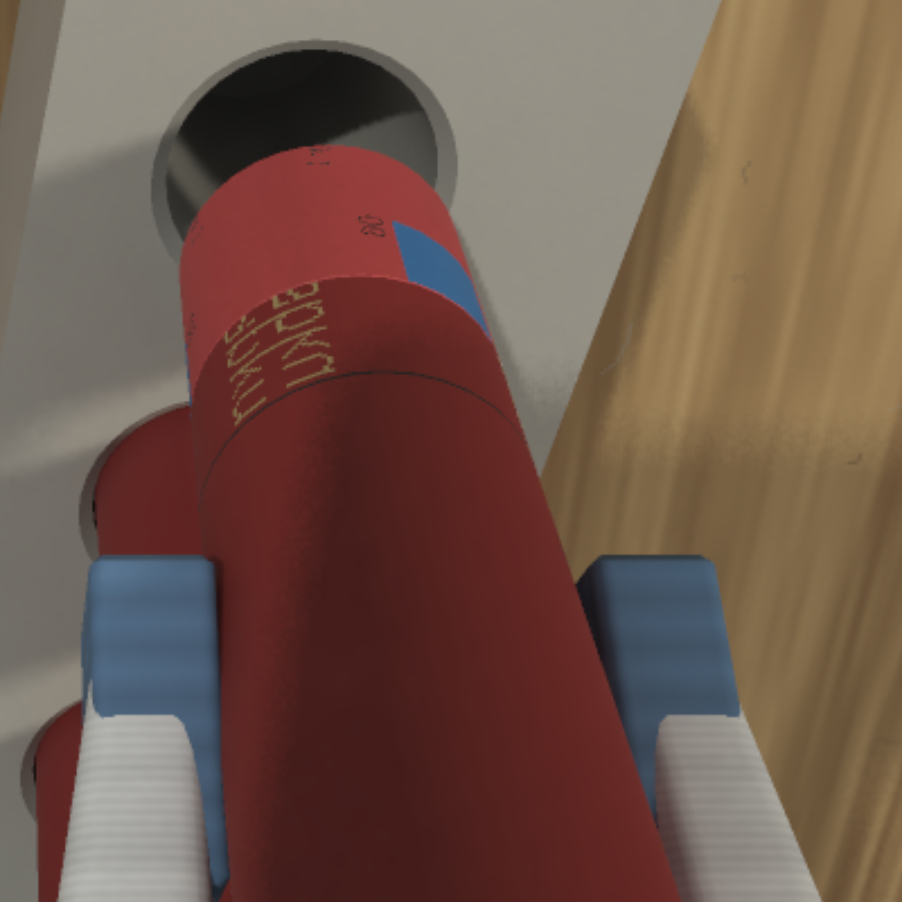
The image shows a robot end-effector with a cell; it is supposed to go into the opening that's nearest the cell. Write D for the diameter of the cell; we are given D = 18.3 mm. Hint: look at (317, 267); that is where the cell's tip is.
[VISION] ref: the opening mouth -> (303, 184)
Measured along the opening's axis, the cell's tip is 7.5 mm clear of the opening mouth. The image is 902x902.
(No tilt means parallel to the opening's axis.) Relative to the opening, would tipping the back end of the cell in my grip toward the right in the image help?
Yes

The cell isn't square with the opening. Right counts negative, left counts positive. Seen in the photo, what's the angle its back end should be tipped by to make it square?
-2°

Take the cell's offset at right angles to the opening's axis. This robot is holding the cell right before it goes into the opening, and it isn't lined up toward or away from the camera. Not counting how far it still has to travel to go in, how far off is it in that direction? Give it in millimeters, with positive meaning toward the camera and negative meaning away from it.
-2.3 mm

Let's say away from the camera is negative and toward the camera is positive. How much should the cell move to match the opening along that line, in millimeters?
+2.3 mm

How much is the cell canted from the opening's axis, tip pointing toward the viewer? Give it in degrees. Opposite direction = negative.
1

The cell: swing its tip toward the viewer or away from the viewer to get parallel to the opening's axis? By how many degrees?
away, 1 deg

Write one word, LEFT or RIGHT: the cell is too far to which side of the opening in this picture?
LEFT

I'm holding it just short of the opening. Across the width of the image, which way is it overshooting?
To the left.

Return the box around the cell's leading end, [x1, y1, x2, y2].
[179, 142, 457, 382]

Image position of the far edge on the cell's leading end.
(350, 377)

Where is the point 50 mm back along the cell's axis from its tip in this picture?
(433, 831)

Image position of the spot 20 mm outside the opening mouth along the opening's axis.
(347, 332)

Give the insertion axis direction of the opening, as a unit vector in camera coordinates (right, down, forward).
[0.00, -0.55, 0.84]

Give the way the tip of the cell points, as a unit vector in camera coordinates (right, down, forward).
[0.03, -0.57, 0.82]

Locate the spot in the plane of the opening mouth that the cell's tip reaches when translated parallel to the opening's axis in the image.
(302, 215)

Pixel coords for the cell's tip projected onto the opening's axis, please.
(318, 235)

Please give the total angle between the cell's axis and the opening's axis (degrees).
2 deg
